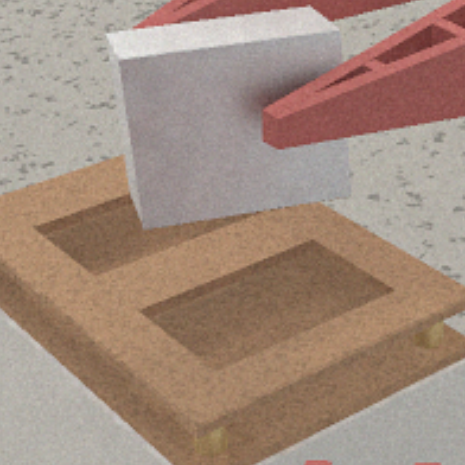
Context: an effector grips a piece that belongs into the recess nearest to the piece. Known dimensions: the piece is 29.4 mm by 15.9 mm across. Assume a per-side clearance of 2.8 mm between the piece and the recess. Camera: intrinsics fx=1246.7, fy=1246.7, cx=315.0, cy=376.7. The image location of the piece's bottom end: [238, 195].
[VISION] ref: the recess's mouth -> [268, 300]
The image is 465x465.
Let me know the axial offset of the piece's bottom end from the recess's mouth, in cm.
2.20

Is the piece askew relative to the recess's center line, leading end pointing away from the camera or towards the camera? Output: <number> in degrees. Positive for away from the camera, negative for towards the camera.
-7.6

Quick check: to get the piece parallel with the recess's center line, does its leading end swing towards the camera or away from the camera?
away

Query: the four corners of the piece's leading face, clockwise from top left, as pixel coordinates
[130, 193], [322, 163], [351, 197], [144, 231]

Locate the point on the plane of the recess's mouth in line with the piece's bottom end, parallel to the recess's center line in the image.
[245, 323]

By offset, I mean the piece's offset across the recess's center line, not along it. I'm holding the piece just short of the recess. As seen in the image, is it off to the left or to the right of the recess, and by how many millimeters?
To the left, 3.7 mm

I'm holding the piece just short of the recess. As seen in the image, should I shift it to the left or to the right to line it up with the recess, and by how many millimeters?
To the right, 3.7 mm

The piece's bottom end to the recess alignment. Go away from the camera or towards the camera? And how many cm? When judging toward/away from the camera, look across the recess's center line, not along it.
0.63 cm away

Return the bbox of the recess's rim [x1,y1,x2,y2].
[138, 239, 395, 371]

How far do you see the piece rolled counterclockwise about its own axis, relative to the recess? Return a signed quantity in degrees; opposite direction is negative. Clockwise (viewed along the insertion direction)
-23.7

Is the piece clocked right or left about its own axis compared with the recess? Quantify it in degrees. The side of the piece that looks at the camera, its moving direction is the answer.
23.7° left

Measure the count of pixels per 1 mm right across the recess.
6.3

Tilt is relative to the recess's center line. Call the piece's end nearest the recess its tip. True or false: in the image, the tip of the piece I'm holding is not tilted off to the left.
True

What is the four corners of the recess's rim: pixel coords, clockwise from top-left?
[138, 310], [312, 239], [395, 290], [216, 371]

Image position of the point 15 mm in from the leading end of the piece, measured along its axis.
[226, 92]

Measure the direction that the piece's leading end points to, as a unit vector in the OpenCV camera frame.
[0.07, 0.88, 0.48]

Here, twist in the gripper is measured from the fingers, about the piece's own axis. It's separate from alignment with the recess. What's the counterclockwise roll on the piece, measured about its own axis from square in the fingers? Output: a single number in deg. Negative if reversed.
-29.3
